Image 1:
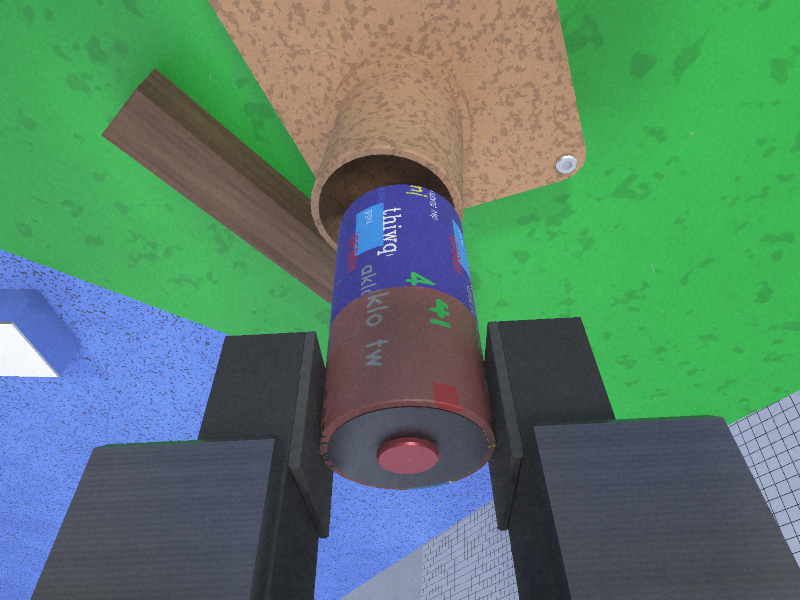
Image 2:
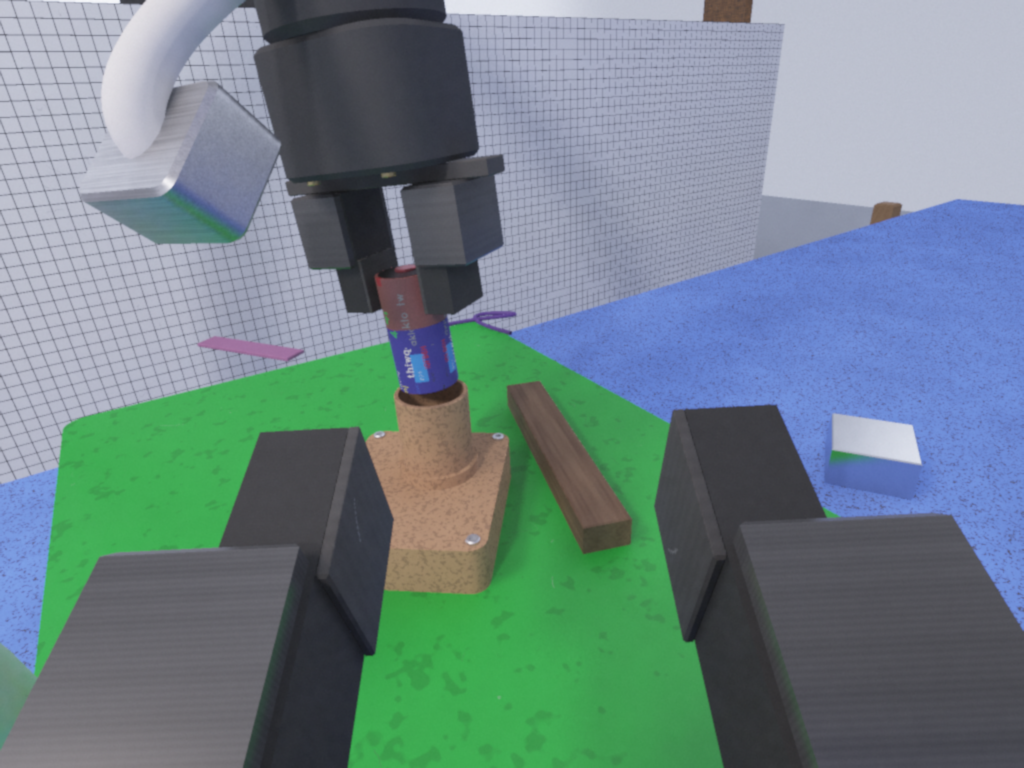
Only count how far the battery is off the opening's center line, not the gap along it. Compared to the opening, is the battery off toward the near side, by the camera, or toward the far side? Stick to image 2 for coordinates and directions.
Toward the far side, 5 mm.

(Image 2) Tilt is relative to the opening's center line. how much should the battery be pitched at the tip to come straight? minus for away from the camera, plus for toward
-3°

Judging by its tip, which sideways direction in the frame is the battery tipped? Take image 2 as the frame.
Right

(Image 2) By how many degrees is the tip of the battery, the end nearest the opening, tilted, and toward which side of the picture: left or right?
5° to the right
